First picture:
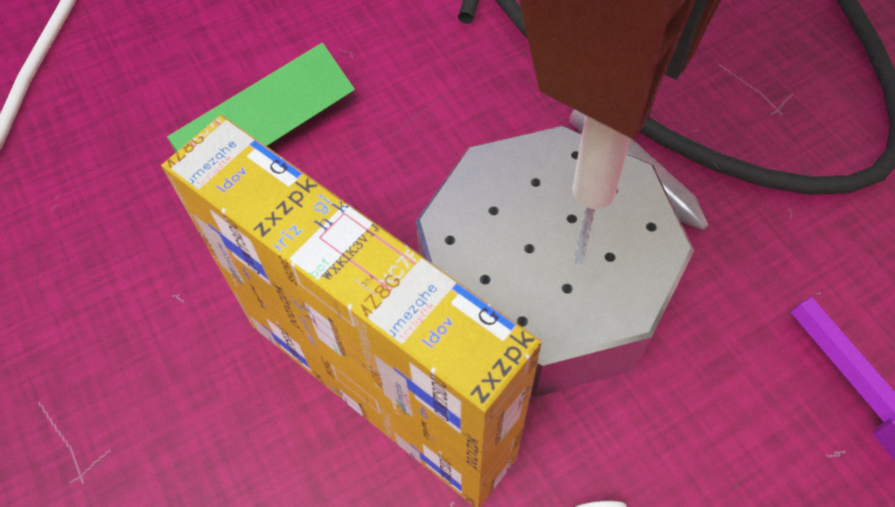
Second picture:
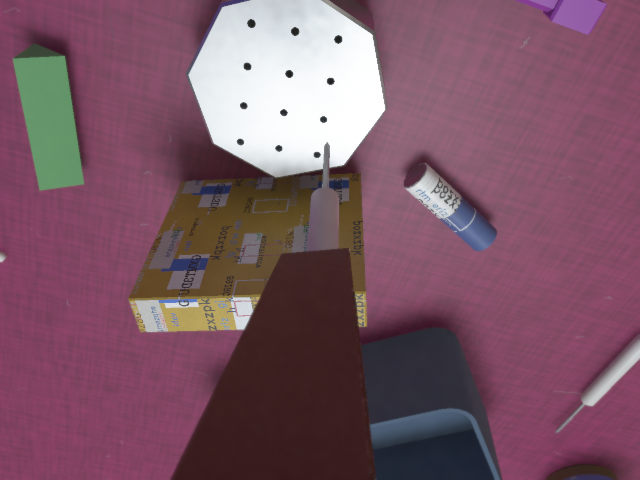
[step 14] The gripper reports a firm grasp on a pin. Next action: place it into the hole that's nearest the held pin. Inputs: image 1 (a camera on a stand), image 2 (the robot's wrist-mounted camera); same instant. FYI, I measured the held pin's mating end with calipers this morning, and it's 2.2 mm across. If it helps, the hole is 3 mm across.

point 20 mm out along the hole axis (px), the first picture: (576, 251)
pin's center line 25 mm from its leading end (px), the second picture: (325, 180)

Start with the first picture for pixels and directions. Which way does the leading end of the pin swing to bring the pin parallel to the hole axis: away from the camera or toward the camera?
toward
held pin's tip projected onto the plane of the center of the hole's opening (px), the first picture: (569, 295)
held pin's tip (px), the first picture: (577, 266)
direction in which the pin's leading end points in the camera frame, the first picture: [0.05, 0.45, 0.89]
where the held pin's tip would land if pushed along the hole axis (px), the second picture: (328, 122)

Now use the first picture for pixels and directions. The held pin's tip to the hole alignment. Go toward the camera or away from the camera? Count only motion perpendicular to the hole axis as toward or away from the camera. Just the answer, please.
away
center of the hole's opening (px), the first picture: (567, 288)
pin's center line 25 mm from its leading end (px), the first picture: (588, 216)
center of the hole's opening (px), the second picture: (323, 119)
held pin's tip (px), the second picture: (327, 141)

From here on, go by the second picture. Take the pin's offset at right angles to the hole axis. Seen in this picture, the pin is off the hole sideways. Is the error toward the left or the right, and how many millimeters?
Toward the right, 1.9 mm

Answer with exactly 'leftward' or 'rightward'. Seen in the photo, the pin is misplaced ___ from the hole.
rightward
